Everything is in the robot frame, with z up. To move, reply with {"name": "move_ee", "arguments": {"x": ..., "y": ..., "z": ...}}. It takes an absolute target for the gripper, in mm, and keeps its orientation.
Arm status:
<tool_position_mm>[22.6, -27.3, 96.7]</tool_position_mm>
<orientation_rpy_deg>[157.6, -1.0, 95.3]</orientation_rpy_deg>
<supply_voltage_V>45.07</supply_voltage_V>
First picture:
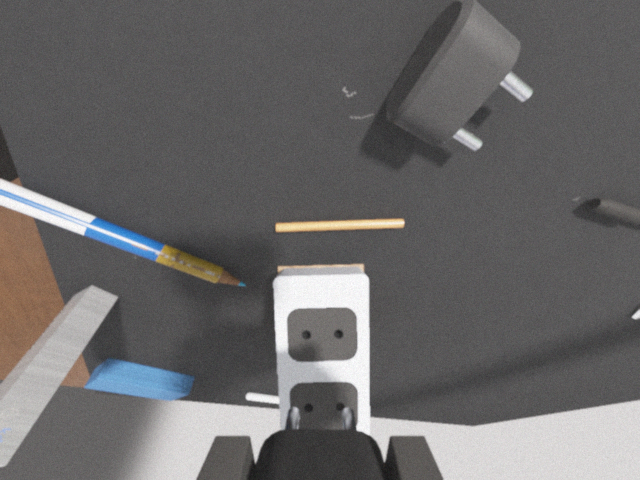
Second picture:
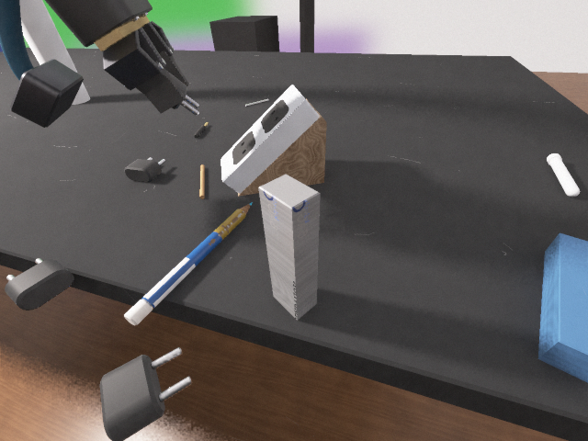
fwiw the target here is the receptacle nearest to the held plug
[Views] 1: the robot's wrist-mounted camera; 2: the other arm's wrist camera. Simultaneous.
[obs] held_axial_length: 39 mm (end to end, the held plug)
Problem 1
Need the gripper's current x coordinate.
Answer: 22.6 mm
